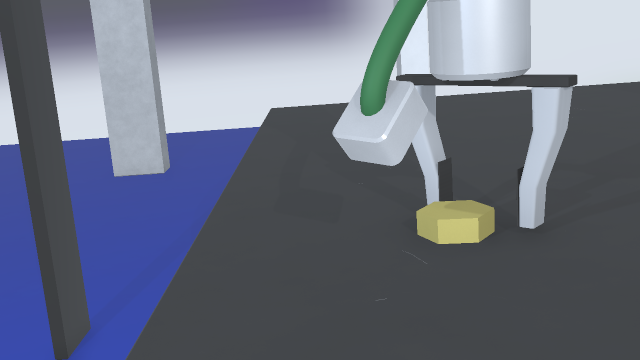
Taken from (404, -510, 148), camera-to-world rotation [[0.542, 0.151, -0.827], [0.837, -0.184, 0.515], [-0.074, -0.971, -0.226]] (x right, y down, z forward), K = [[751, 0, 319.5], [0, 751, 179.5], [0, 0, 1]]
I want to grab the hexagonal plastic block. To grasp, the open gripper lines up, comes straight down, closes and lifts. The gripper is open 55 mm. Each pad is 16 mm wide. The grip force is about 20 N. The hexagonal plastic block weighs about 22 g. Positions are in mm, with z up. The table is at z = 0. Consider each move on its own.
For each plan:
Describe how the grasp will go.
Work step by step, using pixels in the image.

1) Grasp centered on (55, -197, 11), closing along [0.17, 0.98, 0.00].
Open fingertips: (412, 223) and (486, 208)
Their height above the table: 11 mm
Way in: clear.
The fingers overlap it by 5 mm from their tips.
Width at the pads: 41 mm
Once gripped, the pads press on it head-on.
Weight: about 22 g
Center of mass: (455, 221), 4 mm horizontally from the middle of where it's gripped
The pads can hold that.
Answer: It's held firmly, and lifts cleanly.

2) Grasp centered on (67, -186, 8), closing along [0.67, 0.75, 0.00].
Open fingertips: (432, 221) and (520, 218)
Their height above the table: 8 mm
Way in: a finger hits the hexagonal plastic block at (430, 206).
Answer: A finger hits the hexagonal plastic block on the way in.
